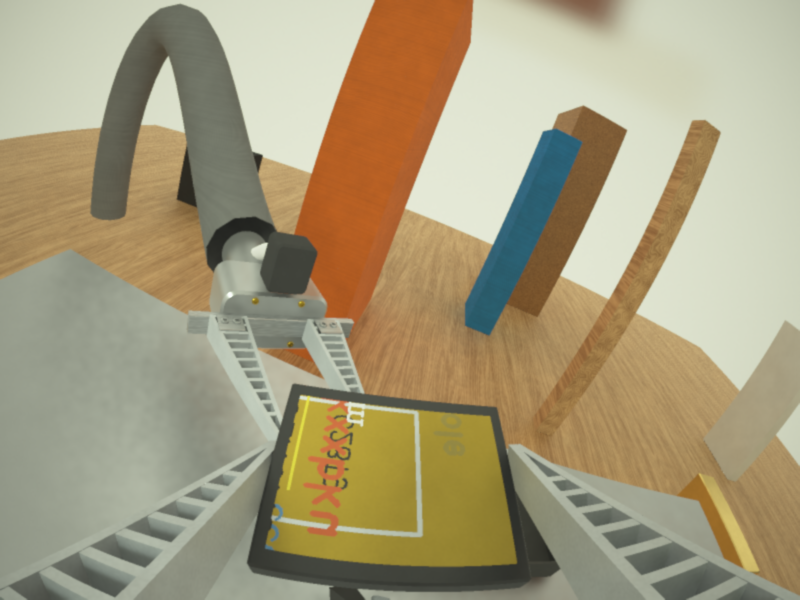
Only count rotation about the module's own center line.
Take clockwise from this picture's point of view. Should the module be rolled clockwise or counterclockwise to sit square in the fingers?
Counterclockwise
